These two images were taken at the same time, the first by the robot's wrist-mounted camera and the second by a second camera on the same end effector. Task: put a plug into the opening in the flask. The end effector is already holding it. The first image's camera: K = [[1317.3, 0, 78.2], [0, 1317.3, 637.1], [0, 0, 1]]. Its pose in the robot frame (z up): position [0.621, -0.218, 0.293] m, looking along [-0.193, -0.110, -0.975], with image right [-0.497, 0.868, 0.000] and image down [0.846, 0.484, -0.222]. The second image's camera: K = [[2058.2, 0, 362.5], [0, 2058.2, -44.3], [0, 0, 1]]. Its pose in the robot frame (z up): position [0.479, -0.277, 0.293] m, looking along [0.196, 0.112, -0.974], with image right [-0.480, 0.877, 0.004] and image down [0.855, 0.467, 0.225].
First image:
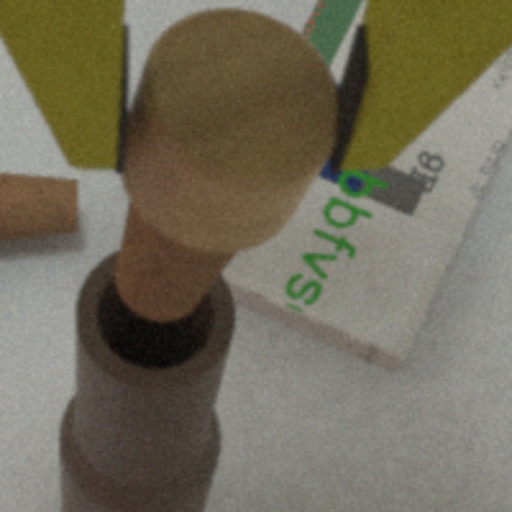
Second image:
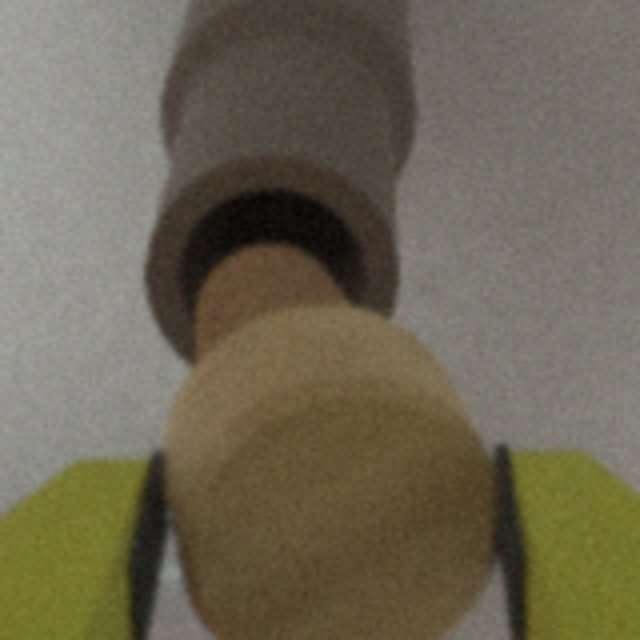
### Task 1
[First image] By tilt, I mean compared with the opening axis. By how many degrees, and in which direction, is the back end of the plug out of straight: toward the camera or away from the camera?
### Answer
2.1°, away from the camera

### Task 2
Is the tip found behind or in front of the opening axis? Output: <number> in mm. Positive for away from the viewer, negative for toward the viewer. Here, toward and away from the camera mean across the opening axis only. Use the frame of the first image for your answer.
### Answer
0

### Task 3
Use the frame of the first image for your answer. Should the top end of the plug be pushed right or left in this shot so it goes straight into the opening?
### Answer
Left.

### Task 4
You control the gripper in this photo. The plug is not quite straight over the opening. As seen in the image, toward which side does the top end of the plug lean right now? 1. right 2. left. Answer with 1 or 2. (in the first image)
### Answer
1
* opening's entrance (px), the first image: [155, 314]
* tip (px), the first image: [159, 279]
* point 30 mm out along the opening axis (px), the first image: [170, 197]
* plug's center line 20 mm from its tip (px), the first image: [197, 196]
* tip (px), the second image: [267, 313]
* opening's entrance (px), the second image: [272, 277]
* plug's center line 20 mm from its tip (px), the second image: [301, 412]
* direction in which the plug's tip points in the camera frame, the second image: [-0.17, -0.20, 0.96]
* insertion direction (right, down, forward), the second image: [0.00, -0.23, 0.97]
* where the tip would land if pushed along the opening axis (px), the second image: [271, 272]
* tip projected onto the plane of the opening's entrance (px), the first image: [155, 311]

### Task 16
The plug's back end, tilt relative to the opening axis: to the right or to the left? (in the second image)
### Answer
right

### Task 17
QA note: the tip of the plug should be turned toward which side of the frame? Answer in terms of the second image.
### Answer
Right

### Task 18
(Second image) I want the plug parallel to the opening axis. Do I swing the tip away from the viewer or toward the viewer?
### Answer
toward
